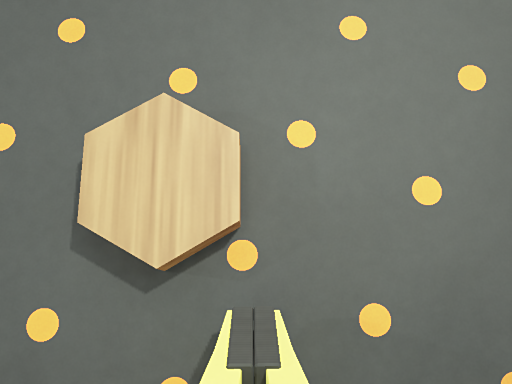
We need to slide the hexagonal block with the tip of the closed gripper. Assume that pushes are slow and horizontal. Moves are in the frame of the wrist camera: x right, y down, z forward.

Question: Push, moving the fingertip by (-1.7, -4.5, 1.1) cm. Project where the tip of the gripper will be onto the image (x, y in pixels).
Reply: (203, 199)

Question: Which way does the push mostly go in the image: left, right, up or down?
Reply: up

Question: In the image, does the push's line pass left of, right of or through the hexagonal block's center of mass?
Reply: Right of it

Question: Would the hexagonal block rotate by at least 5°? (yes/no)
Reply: yes
